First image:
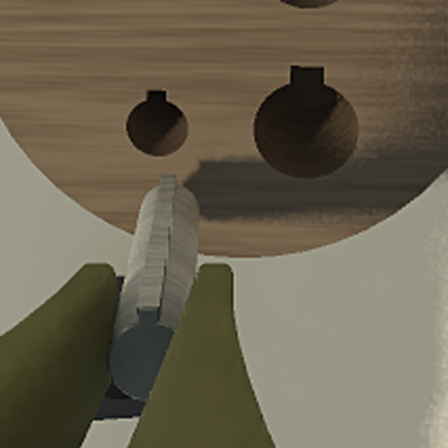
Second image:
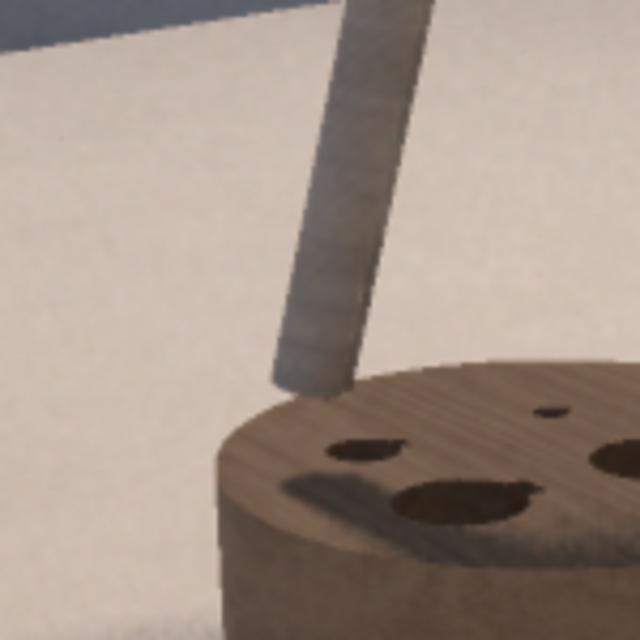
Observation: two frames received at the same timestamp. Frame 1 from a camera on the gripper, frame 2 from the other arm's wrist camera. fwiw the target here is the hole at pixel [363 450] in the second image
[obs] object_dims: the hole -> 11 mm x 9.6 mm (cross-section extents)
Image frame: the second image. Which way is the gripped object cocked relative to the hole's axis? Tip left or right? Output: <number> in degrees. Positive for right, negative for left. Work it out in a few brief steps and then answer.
Tip at [305, 389]
30 mm back along its center line: [356, 142]
If it were straight, that would be at [296, 140]
The difference has a component of 59.6 px right
At about 8.63 px/mm, that's 59.6 / 8.63 = 6.9 mm
Its rear end leans asin(6.9 / 30) = 13° that way, so its tip points left
Final answer: -13

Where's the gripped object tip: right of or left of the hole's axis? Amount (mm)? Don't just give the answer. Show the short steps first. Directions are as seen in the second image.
Tip at [305, 389], hole at [363, 450]
Gap along the axis ≈ 10.3 mm
Pushed straight in, it lands at [308, 469]
Its miss has a component of 55.6 px left
Scale that way ≈ 8.1 px/mm
Offset = 55.6 / 8.1 = 6.9 mm
Final answer: 6.9 mm left

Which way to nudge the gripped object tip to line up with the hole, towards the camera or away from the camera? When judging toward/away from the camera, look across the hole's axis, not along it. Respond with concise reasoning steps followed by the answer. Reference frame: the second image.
The second image: tip at [305, 389], hole at [363, 450]
The first image: tip at [170, 211], hole at [157, 127]
Let g be the gap along the axis, d the offset away from the second image's camera, and s the offset to the right in the second image
s ≈ -6.9 mm
In the second image it looks 7.6 mm out along the axis: 0.95 g + 0.31 d = 7.6
In the first image it looks 5.2 mm across the axis (right is positive): -0.98 d + 0.21 s = 5.2
Solving: g = 10.2 mm, d = -6.8 mm
Final answer: Away

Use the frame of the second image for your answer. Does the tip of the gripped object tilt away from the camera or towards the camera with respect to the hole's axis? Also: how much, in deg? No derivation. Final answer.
2° towards
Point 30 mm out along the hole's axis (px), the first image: [133, 214]
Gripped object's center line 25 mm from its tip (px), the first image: [164, 255]
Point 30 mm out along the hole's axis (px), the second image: [357, 212]
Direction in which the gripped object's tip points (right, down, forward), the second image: [-0.19, 0.93, 0.33]
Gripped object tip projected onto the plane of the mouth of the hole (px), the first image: [176, 182]

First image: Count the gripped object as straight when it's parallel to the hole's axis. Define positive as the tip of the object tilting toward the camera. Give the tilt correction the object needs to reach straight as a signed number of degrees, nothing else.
13

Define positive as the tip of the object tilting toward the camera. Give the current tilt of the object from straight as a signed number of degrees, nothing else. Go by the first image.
-13
